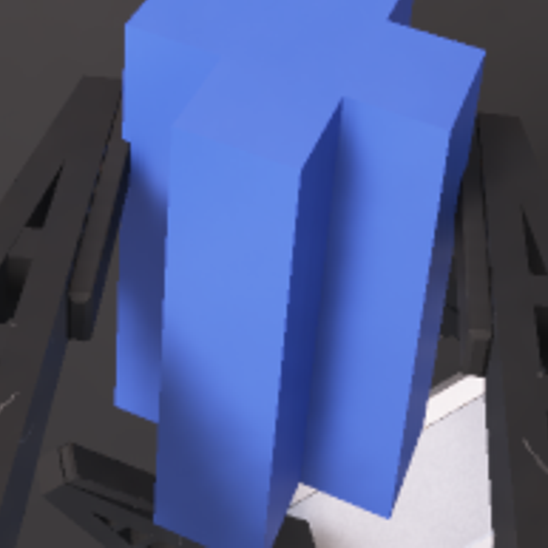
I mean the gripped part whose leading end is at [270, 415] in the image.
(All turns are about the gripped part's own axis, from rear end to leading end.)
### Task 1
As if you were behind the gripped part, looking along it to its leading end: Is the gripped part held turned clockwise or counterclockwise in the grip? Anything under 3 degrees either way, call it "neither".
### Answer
Clockwise
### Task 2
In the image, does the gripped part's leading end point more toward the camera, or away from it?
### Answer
Away
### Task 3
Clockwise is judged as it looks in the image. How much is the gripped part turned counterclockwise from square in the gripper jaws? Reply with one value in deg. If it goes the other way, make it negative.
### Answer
-19
